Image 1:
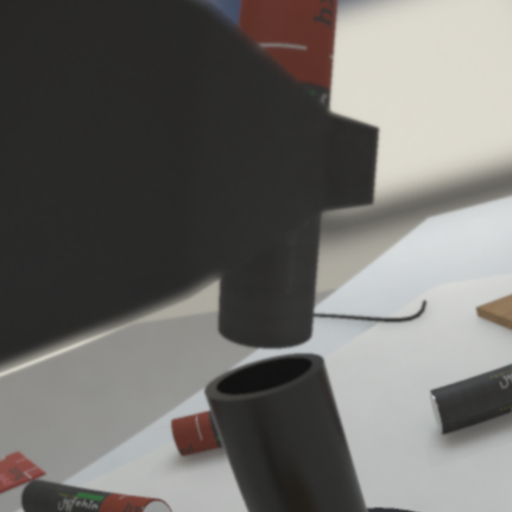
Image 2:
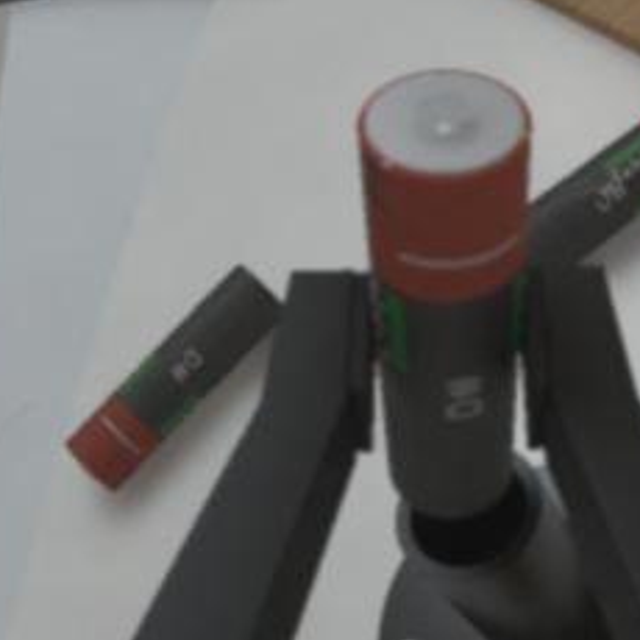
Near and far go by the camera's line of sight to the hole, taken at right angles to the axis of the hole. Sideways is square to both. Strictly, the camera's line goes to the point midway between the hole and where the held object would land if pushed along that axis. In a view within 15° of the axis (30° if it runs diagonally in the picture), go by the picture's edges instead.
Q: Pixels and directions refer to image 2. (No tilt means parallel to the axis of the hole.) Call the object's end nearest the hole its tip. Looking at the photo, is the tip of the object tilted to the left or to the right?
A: To the left.

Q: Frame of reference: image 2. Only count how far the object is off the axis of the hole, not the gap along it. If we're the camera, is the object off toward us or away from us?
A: away from us
